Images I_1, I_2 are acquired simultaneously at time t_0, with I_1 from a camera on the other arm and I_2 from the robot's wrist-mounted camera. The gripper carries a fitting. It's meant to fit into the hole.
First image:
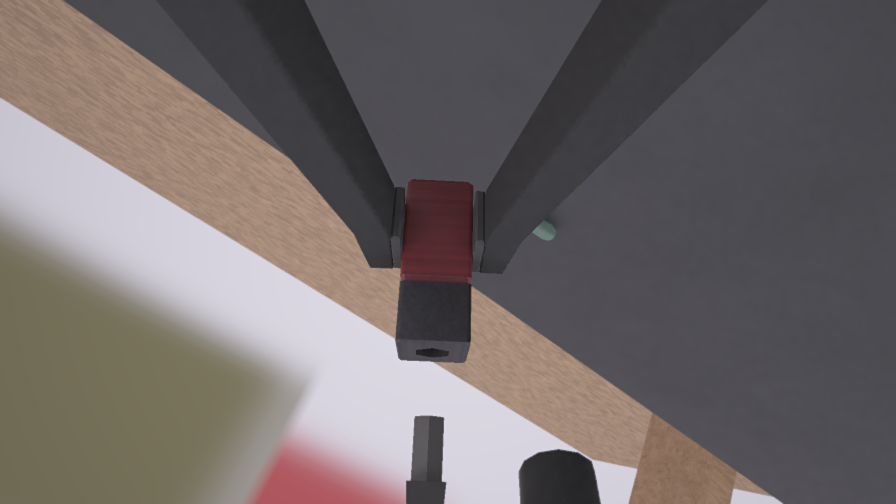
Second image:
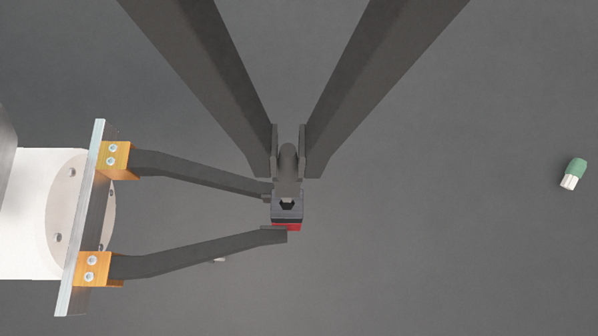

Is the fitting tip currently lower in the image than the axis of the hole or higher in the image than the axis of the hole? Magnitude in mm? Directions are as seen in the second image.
0 mm

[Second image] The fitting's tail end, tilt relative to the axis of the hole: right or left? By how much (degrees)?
0°
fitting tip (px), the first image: (429, 417)
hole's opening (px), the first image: (432, 353)
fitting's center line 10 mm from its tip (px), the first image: (426, 470)
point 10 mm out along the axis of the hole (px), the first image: (430, 401)
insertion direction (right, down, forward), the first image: [0.03, -0.91, 0.42]
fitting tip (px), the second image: (287, 196)
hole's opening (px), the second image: (287, 203)
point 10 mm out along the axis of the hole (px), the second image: (287, 198)
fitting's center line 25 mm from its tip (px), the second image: (287, 180)
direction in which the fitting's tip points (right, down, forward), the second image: [-0.04, 0.33, 0.94]
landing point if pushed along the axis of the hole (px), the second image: (287, 203)
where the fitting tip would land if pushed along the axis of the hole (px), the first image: (432, 353)

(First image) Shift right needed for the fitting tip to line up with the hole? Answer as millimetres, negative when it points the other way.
0
